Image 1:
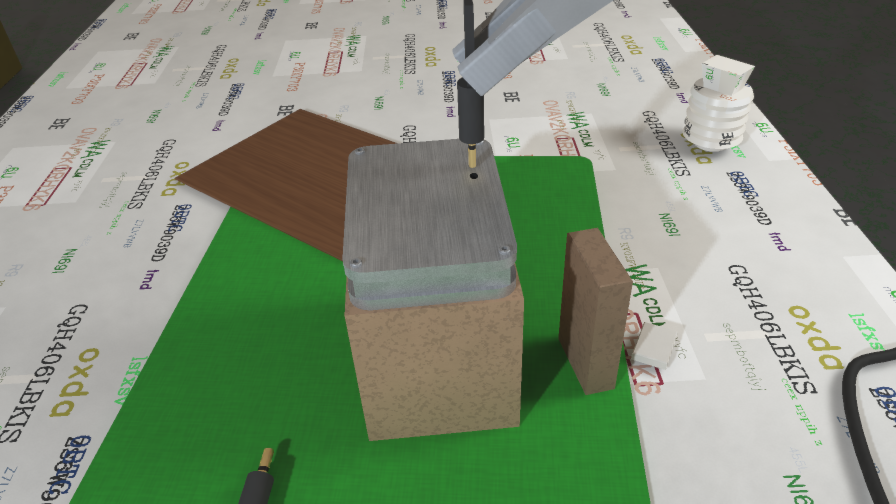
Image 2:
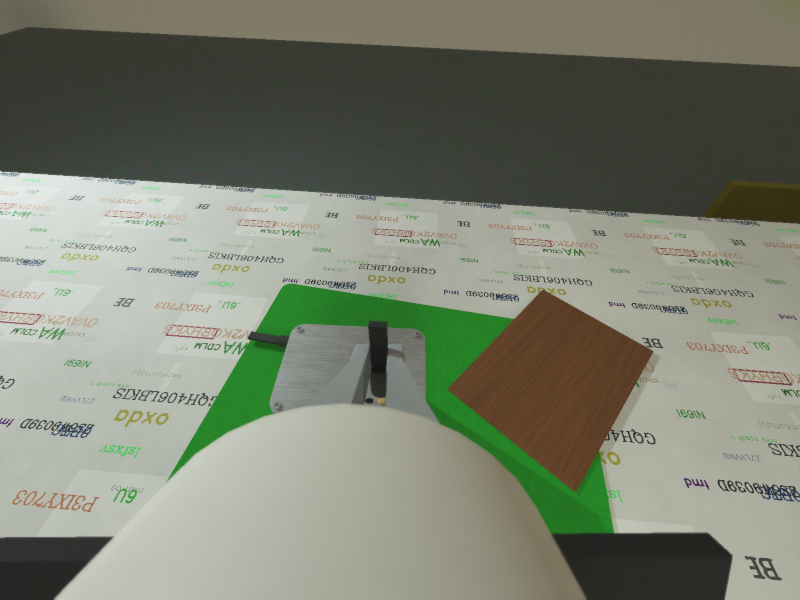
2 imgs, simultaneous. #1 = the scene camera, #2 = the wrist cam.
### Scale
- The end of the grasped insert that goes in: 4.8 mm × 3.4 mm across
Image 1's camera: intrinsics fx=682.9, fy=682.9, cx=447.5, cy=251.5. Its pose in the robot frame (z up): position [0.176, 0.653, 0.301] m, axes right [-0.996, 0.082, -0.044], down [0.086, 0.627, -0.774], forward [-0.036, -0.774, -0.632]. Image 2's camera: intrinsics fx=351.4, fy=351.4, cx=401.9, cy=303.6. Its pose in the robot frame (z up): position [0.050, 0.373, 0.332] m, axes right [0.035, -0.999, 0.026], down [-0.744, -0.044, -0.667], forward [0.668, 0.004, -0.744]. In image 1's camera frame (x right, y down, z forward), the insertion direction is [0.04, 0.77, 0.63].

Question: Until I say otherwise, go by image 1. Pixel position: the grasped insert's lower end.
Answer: (472, 165)
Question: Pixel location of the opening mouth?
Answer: (473, 175)
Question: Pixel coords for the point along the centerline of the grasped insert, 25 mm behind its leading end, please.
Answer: (471, 116)
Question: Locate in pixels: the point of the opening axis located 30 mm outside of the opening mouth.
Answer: (472, 116)
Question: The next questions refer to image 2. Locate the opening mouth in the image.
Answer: (369, 400)
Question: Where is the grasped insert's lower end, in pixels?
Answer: (381, 400)
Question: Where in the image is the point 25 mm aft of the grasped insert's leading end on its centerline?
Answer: (380, 380)
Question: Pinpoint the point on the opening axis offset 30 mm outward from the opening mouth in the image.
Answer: (367, 375)
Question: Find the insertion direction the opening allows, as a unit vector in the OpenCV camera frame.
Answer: [-0.03, 0.67, 0.74]
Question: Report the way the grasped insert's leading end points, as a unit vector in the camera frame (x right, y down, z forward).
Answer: [-0.02, 0.67, 0.74]
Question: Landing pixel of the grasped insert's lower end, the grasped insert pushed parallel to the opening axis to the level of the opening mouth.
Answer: (381, 401)
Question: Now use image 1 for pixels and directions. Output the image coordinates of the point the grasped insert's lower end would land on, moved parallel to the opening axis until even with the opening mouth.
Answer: (472, 167)
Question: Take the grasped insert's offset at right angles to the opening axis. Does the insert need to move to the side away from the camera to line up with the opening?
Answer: No
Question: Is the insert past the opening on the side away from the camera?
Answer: Yes
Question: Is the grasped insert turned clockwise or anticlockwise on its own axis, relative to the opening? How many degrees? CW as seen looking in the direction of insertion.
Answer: Can't tell exactly from this view: probably between 12° clockwise and 19° anticlockwise. A closer look or another angle would help.
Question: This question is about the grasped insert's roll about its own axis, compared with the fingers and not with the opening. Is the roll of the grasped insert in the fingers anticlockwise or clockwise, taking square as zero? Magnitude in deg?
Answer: Hard to tell from this view: somewhere between 22° clockwise and 9° anticlockwise. I'd look again from closer, or from another side.
